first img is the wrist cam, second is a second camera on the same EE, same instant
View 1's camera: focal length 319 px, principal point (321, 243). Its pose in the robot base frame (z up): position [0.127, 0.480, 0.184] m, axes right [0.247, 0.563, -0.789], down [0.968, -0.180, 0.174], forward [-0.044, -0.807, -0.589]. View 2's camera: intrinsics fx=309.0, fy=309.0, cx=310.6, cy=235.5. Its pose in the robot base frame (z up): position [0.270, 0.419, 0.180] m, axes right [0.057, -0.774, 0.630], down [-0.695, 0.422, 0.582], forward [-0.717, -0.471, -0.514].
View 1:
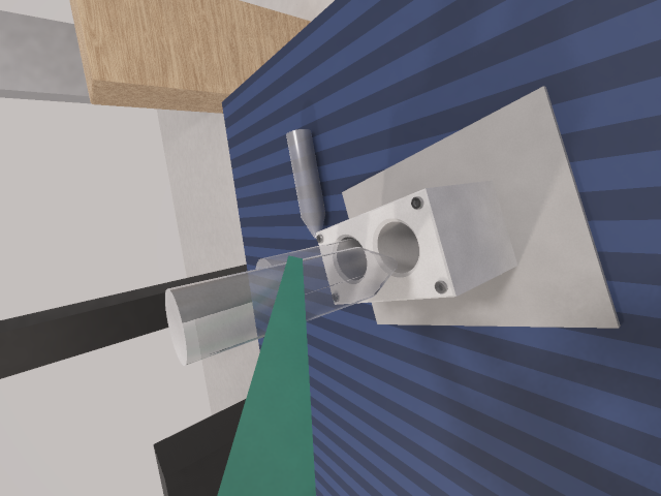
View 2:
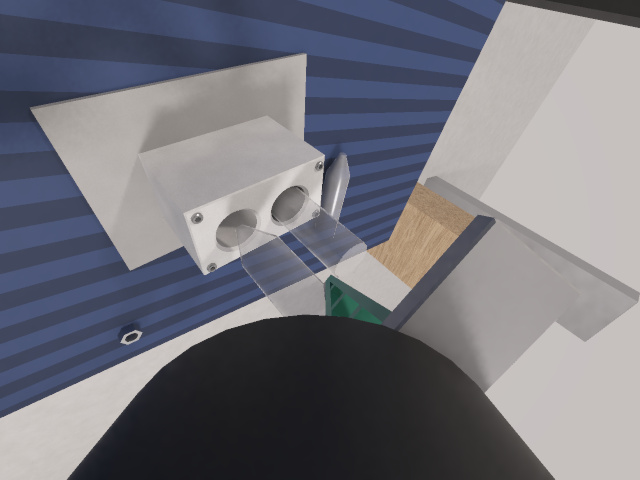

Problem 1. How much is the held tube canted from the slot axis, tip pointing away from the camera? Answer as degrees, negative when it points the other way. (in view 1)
0

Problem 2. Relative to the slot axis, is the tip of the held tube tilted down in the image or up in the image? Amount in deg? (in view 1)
down, 1 deg

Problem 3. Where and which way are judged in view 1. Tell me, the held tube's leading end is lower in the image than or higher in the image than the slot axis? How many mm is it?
lower, 7.7 mm
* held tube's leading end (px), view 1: (392, 263)
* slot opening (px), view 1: (394, 248)
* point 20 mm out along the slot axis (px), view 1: (369, 255)
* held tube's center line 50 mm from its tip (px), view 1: (317, 285)
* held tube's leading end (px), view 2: (240, 228)
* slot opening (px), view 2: (238, 230)
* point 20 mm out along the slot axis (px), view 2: (256, 250)
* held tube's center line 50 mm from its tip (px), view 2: (291, 285)
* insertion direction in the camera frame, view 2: [-0.63, -0.58, 0.51]
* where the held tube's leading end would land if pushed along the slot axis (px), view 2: (235, 223)
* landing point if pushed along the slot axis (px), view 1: (400, 261)

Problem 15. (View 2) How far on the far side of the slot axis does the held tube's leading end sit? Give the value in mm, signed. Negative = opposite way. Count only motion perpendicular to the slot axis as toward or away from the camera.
-7.6

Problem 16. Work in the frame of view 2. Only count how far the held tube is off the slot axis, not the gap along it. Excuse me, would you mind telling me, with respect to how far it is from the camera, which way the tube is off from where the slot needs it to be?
Too near the camera
